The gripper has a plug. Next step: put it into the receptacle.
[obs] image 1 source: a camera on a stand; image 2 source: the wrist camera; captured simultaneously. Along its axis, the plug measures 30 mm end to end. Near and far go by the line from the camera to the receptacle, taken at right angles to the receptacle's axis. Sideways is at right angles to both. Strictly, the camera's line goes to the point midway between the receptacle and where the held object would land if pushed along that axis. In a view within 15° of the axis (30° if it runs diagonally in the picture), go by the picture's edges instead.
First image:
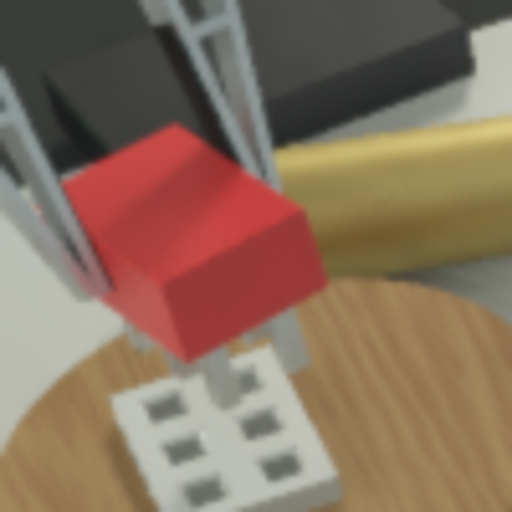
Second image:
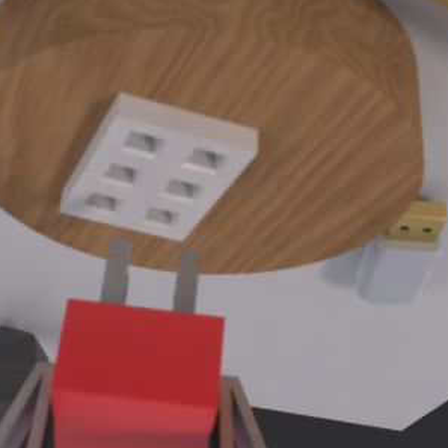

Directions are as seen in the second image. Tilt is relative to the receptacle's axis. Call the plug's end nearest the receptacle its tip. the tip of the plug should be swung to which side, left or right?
left
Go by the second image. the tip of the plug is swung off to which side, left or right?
right
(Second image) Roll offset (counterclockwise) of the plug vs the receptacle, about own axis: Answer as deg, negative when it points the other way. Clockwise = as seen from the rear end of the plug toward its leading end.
16.7
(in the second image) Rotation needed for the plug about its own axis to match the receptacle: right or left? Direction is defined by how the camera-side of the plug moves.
Right
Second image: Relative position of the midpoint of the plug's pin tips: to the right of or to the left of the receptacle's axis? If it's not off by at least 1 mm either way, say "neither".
Right
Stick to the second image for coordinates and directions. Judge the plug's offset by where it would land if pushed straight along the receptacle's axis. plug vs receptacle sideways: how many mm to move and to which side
1.8 mm, left
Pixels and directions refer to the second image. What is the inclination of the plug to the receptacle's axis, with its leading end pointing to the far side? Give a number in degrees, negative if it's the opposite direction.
3.2
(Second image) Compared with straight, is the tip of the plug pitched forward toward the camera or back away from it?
The tip is pitched back away from the camera.
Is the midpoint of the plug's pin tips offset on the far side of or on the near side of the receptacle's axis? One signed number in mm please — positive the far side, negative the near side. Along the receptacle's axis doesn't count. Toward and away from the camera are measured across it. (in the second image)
3.7
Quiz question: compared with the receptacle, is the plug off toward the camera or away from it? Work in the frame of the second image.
Away from it
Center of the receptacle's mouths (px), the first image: (222, 435)
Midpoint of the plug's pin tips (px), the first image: (220, 354)
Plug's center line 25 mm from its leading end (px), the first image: (176, 226)
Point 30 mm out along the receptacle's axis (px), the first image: (180, 288)
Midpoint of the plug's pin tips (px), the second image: (152, 281)
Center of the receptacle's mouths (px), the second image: (152, 184)
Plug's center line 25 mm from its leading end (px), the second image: (133, 416)
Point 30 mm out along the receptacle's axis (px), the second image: (136, 336)
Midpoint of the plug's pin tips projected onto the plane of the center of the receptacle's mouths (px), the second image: (160, 195)
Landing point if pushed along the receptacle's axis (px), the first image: (245, 440)
